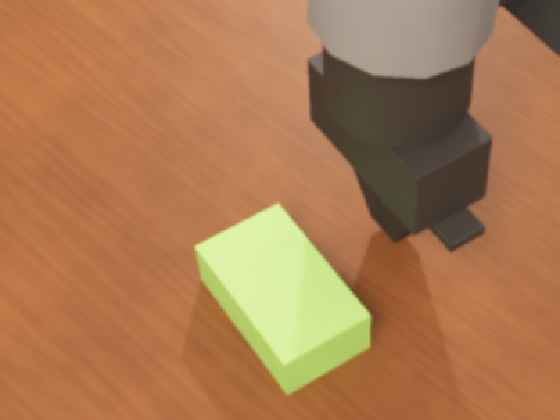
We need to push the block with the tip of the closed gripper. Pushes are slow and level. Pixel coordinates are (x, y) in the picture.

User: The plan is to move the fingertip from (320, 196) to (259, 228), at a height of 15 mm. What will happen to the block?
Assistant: It slides, and turns counterclockwise by about 20° (seen from above).

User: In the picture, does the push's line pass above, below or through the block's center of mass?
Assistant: Above it

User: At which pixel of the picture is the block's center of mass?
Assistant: (282, 296)

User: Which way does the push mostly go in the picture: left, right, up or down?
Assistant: left
